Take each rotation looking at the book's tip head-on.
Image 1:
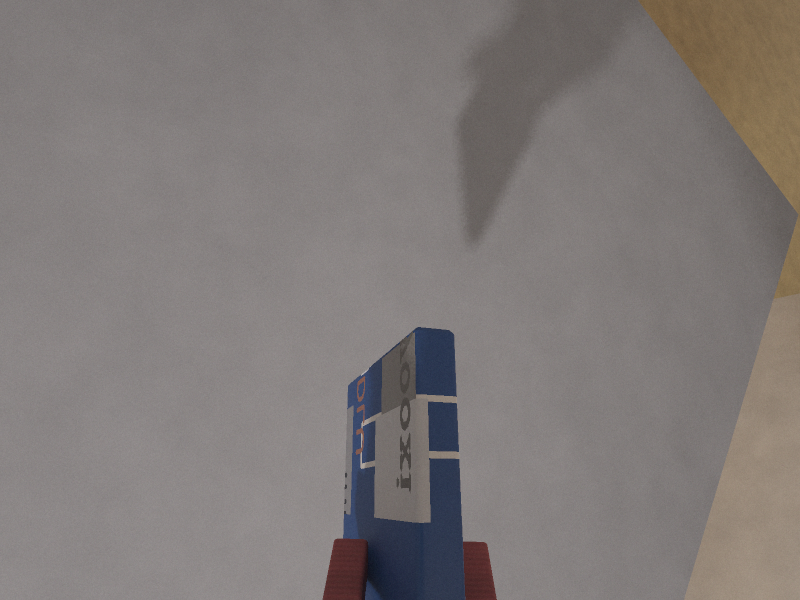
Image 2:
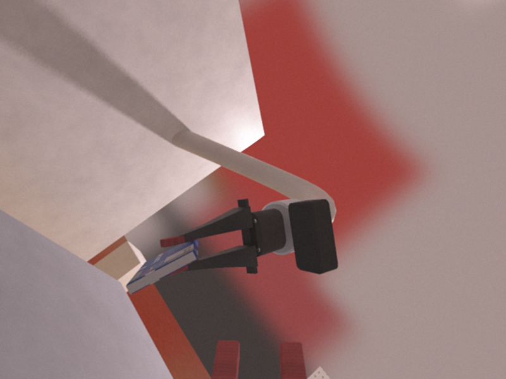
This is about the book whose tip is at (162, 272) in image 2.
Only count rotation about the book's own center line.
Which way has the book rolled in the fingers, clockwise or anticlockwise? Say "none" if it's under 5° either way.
anticlockwise
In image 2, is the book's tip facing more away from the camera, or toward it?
toward
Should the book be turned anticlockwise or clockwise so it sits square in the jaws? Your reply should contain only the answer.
clockwise
